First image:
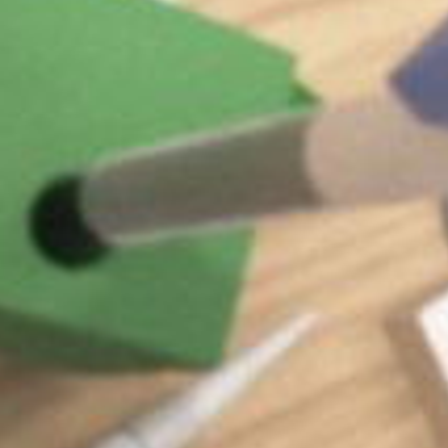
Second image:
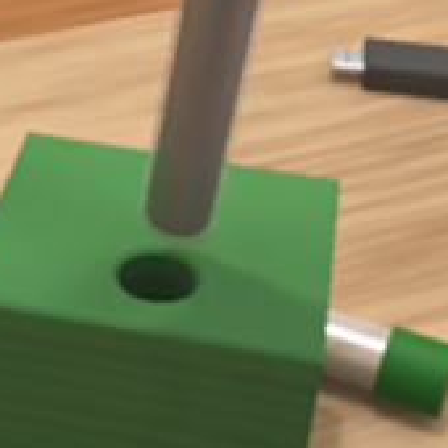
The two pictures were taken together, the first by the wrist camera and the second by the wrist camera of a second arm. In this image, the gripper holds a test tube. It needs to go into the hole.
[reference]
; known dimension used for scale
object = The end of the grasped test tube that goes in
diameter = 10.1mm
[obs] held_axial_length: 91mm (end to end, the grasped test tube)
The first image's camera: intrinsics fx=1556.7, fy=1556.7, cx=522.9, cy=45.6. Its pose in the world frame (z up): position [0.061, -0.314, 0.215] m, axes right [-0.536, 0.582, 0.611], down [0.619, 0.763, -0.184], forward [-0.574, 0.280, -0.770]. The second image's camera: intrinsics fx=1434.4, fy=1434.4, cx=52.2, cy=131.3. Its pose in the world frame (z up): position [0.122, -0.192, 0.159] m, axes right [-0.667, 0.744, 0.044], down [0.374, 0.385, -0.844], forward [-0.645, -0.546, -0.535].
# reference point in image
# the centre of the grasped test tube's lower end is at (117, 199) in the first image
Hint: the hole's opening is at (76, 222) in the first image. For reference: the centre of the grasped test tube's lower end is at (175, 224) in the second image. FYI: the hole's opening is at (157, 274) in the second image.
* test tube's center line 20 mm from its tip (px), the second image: (202, 94)

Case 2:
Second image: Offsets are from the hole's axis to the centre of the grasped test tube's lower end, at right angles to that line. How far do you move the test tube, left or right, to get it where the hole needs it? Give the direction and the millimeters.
1.7 mm left

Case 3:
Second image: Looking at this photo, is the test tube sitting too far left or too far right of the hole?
It's sitting too far right.
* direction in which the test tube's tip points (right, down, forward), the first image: [-0.67, 0.16, 0.73]
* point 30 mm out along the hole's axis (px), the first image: (193, 193)
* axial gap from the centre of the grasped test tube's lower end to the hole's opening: 6.7 mm
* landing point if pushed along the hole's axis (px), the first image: (94, 205)
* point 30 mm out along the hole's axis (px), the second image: (177, 77)
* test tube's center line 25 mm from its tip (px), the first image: (236, 176)

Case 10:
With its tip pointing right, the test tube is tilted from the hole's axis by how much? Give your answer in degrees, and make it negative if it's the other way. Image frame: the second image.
-4

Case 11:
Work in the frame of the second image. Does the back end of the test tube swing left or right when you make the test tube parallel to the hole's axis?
left
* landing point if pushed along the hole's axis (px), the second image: (171, 264)
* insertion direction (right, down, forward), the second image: [-0.04, 0.84, 0.54]
